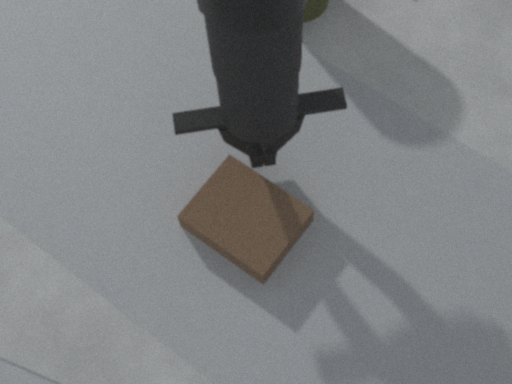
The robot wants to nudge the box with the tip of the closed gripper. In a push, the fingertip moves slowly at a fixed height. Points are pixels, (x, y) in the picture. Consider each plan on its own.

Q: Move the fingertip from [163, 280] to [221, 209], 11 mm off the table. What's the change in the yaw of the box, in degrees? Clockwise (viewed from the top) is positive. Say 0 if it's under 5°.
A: 30

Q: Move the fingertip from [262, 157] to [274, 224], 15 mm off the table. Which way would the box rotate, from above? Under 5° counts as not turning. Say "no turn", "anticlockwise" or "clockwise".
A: clockwise

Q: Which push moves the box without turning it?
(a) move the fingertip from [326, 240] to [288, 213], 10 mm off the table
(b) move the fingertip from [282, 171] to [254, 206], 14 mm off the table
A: (b)

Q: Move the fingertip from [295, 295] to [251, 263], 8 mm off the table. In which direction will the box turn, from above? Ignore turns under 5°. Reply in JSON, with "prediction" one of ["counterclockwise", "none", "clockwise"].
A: {"prediction": "clockwise"}

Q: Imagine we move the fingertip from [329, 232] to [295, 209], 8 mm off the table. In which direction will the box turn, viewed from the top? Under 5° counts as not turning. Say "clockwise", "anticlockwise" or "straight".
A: anticlockwise

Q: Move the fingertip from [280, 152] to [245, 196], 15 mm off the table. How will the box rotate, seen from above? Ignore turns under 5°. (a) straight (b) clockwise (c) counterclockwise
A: c

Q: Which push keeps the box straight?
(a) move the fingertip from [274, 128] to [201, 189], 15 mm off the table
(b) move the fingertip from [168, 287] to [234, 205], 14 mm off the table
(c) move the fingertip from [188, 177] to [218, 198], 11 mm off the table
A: (c)

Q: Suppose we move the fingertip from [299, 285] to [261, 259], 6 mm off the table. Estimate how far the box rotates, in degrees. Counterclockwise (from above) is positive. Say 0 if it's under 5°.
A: -13

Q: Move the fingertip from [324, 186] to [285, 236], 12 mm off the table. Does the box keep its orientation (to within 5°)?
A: No
